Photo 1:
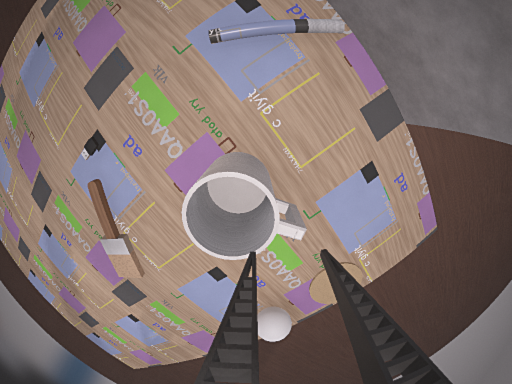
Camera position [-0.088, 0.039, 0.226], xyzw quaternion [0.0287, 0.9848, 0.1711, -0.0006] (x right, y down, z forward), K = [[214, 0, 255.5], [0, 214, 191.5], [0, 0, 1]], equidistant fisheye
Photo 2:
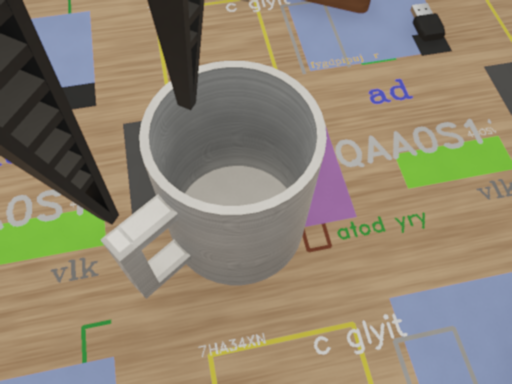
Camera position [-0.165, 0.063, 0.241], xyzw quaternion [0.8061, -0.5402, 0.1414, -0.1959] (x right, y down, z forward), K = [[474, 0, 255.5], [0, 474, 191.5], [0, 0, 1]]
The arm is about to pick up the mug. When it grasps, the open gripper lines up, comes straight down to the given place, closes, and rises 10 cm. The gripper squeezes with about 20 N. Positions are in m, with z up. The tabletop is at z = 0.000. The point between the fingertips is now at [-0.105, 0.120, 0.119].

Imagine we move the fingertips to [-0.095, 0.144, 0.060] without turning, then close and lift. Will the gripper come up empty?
Yes.

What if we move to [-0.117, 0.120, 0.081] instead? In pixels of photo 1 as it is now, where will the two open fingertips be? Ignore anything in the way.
[271, 224] and [322, 223]

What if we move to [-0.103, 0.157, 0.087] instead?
[255, 268] and [304, 266]

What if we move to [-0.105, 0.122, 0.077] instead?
[255, 225] and [306, 224]

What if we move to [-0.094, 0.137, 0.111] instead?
[240, 268] and [299, 267]
